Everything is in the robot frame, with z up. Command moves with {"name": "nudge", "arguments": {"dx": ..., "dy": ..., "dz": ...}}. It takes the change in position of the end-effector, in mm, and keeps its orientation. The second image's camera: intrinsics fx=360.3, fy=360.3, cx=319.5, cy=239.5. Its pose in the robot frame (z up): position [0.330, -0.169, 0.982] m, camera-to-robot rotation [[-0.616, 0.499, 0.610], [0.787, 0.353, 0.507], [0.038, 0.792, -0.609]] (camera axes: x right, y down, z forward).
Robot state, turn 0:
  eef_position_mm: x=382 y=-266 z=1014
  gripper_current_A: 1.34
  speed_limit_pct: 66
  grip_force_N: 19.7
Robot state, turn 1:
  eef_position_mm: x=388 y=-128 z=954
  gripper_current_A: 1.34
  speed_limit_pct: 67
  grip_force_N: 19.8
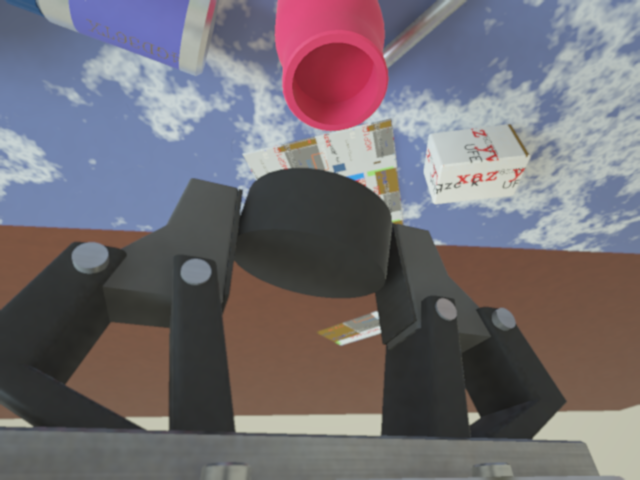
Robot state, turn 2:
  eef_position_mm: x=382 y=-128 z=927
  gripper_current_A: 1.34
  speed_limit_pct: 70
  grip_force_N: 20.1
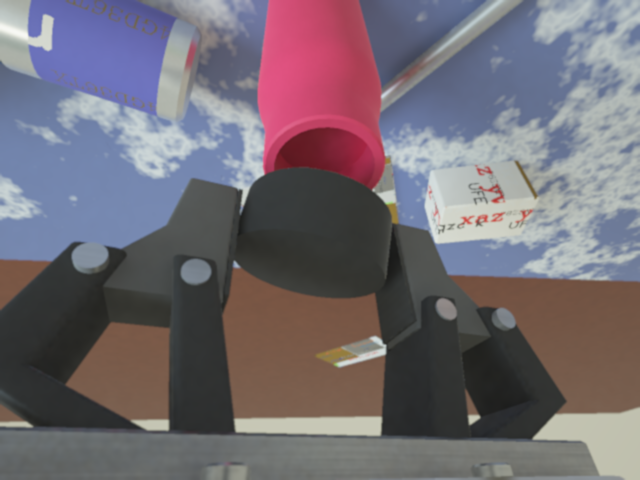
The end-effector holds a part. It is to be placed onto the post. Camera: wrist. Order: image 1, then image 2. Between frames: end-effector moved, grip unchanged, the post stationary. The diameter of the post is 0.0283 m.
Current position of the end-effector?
x=382 y=-128 z=927
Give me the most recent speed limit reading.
70%
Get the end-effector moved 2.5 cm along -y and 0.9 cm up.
{"name": "nudge", "arguments": {"dx": 0, "dy": -25, "dz": 9}}
